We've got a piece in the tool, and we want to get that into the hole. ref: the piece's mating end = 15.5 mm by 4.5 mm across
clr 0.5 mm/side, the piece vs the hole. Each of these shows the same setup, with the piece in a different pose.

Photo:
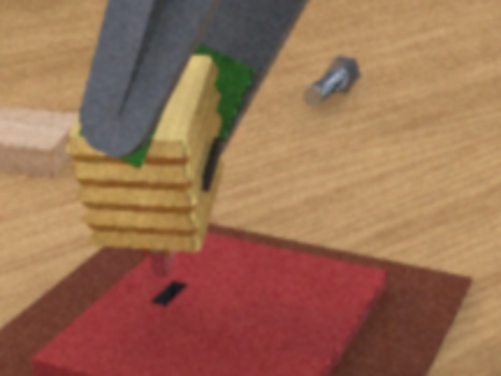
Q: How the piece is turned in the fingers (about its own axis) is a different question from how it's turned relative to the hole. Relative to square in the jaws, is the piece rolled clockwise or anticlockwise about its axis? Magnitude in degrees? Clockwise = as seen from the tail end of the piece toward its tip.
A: Anticlockwise, 11.3 degrees
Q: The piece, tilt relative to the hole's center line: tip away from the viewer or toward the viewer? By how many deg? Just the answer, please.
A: Away, 18.7 degrees
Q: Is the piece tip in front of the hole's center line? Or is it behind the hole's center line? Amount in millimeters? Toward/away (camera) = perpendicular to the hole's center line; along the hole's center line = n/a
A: In front, 4 mm
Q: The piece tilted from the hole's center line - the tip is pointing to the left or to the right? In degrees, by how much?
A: Right, 8.2 degrees
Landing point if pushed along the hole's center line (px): (163, 299)

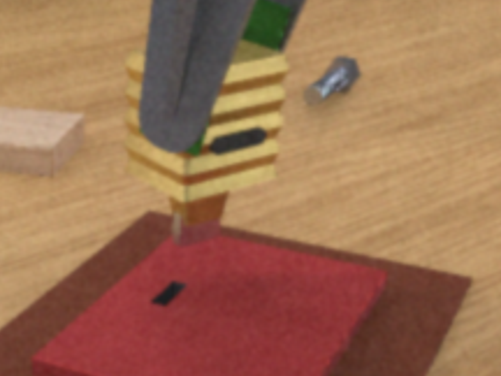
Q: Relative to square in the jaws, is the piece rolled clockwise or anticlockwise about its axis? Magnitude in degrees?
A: Clockwise, 29.4 degrees
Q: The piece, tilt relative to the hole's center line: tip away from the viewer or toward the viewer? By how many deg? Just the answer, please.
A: Toward, 0.1 degrees
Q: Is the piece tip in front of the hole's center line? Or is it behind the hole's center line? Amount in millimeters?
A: Behind, 14 mm
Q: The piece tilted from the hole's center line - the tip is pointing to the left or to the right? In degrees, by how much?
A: Right, 0.7 degrees
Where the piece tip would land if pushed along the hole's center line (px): (194, 273)

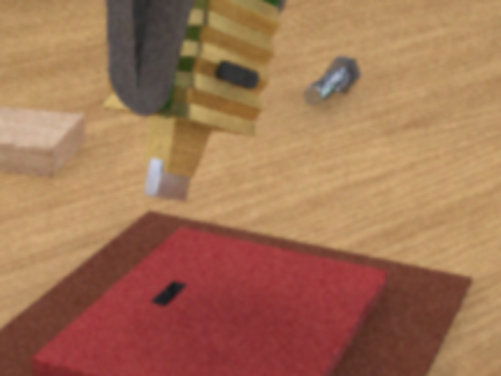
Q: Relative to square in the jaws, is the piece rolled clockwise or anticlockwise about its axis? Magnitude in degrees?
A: Anticlockwise, 3.8 degrees
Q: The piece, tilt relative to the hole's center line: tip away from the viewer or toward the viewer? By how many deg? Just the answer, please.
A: Toward, 20.3 degrees
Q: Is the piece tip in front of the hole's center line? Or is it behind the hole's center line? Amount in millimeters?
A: Behind, 4 mm
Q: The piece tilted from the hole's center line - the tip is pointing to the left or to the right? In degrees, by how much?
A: Left, 8.6 degrees
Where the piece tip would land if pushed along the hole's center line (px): (161, 287)
